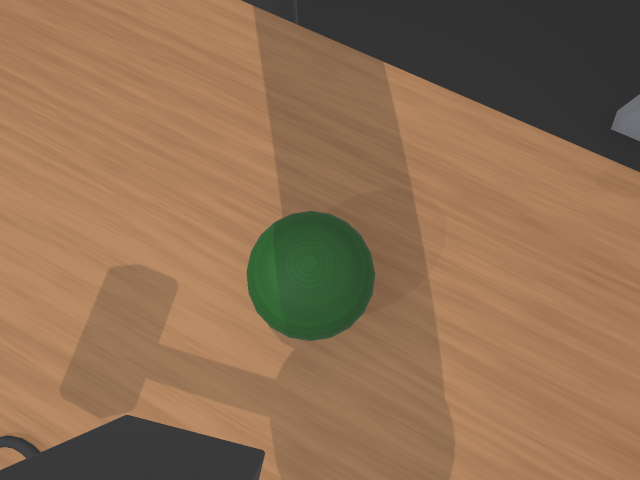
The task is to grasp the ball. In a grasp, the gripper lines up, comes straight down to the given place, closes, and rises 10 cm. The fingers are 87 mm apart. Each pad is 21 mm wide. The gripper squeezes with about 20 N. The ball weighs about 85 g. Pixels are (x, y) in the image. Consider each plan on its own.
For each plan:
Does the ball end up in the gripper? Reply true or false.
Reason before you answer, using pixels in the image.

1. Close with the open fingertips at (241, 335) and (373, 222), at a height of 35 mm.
Way in: clear.
The fingers overlap it by 29 mm from their tips.
Width at the pads: 63 mm
Once gripped, the pads press on it about 10° from head-on.
Weight: about 85 g
Center of mass: (310, 274), 1 mm horizontally from the middle of where it's gripped
The pads can hold that.
Answer: true

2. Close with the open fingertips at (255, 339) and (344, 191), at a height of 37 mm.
Way in: clear.
The fingers overlap it by 28 mm from their tips.
Width at the pads: 63 mm
Once gripped, the pads press on it about 10° from head-on.
Weight: about 85 g
Center of mass: (310, 274), 7 mm horizontally from the middle of where it's gripped
The pads can hold that.
Answer: true

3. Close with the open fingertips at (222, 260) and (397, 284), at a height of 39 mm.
Way in: clear.
The fingers overlap it by 26 mm from their tips.
Width at the pads: 61 mm
Once gripped, the pads press on it about 10° from head-on.
Weight: about 85 g
Center of mass: (310, 274), 1 mm horizontally from the middle of where it's gripped
The pads can hold that.
Answer: true
